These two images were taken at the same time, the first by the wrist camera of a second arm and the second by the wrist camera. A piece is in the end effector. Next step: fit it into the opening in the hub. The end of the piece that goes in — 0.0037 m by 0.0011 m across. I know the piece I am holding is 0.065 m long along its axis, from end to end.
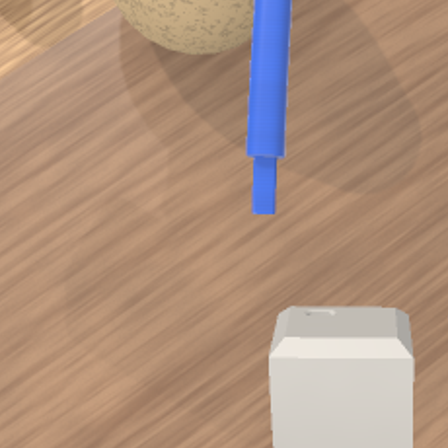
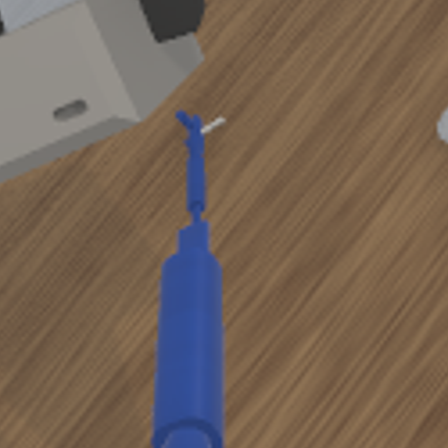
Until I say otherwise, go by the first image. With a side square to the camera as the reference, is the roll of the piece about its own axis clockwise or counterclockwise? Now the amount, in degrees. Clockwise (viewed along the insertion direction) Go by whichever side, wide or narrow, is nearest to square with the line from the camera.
Hard to tell from this view: probably between 28° clockwise and 11° counterclockwise. A closer look or another angle would help.
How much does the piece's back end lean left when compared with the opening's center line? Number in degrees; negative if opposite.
-2
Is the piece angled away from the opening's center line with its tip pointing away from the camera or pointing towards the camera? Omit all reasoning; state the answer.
towards
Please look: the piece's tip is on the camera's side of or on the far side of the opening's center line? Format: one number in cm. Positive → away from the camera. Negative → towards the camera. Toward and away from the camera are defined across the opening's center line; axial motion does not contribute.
1.70
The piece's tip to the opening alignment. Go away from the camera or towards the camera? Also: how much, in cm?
1.70 cm towards
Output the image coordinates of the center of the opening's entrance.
(320, 313)
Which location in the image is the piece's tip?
(263, 214)
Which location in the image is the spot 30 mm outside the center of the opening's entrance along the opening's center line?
(319, 106)
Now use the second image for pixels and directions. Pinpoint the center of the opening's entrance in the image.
(69, 111)
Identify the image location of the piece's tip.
(193, 228)
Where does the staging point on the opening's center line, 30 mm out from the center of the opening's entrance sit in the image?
(2, 164)
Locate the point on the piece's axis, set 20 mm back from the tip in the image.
(190, 332)
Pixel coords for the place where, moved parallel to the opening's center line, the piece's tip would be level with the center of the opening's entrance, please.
(206, 207)
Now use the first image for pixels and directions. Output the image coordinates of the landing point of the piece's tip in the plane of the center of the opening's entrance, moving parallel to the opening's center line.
(265, 273)
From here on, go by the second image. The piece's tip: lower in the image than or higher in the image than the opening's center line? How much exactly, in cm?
1.08 cm lower
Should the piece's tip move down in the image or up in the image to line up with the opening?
up
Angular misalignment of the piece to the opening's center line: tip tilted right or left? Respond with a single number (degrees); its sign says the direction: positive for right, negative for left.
-7
